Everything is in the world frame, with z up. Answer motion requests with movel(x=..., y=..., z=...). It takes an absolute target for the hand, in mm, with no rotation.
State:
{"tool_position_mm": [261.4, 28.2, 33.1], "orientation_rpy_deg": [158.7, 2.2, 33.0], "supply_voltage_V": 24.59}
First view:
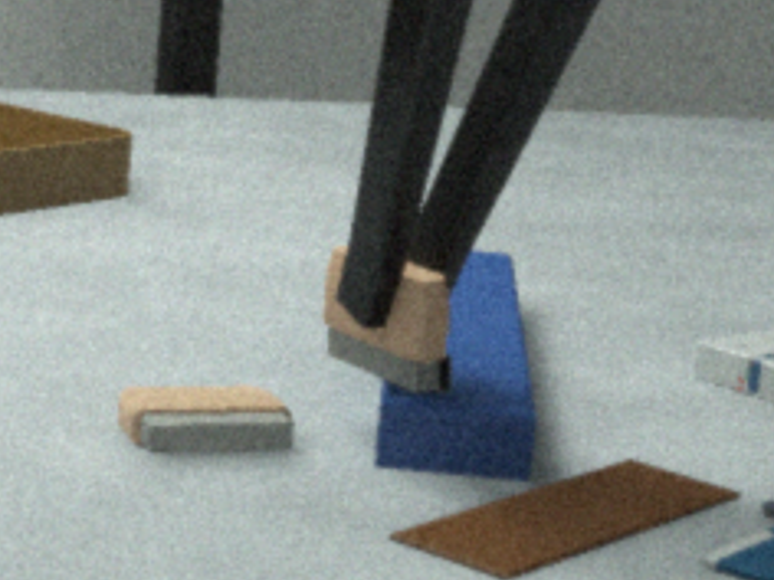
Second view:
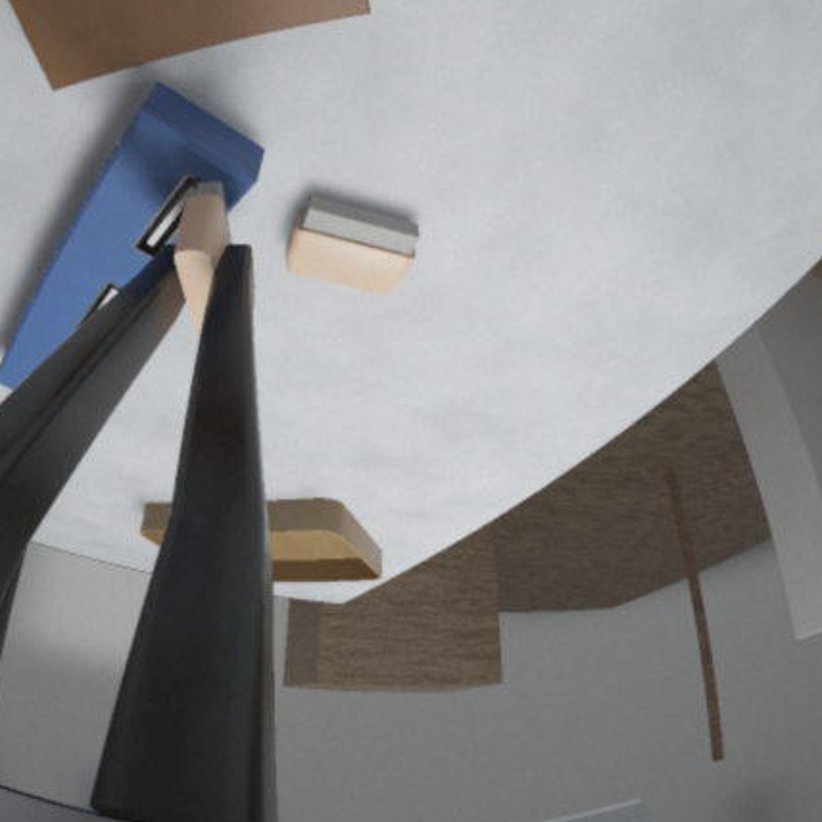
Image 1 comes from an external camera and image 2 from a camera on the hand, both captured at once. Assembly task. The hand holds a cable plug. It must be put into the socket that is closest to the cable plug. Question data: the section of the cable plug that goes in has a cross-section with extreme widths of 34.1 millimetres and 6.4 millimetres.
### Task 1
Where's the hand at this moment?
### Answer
[261.4, 28.2, 33.1]

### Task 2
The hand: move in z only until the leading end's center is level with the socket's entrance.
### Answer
movel(x=261.4, y=28.2, z=32.6)

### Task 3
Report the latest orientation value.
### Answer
[158.7, 2.2, 33.0]
